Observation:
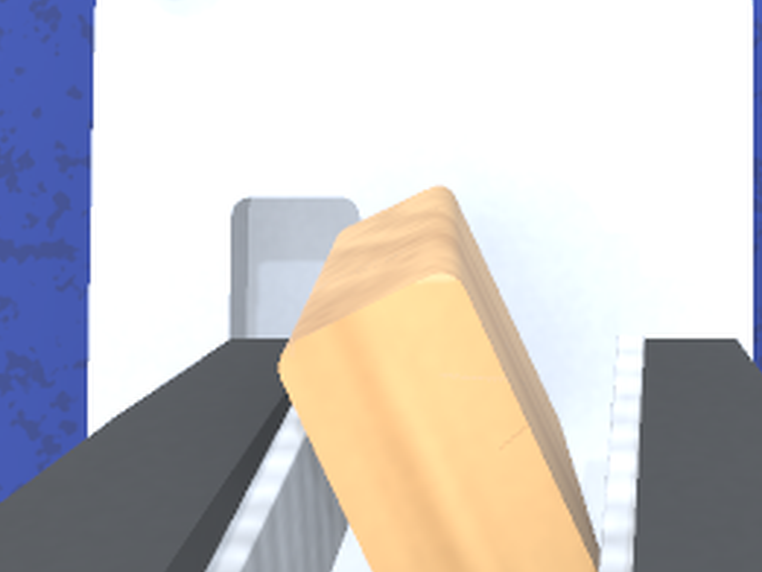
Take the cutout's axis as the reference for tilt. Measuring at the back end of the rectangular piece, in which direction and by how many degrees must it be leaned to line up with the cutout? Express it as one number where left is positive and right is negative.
+10.0°

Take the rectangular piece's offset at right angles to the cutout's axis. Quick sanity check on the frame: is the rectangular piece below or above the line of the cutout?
Above

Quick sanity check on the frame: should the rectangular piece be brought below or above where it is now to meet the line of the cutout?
Below

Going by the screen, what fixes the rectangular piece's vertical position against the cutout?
Bring it lower

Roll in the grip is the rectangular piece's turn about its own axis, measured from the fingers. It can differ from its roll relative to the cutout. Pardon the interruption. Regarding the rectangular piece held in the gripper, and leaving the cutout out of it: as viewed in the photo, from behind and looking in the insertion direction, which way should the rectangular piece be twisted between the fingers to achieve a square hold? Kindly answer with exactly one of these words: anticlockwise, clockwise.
clockwise

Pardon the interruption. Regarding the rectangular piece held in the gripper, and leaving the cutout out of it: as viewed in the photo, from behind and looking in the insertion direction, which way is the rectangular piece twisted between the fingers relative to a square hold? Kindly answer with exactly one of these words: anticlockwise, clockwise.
anticlockwise

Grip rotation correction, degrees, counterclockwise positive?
-25.0°

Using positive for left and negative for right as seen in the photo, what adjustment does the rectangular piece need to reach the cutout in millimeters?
+10.5 mm

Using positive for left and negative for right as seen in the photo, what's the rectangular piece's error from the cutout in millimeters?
-10.5 mm

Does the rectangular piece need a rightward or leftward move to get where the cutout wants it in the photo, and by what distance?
Leftward, 10.5 mm

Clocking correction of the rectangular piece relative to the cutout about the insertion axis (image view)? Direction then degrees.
CW 25.0 deg
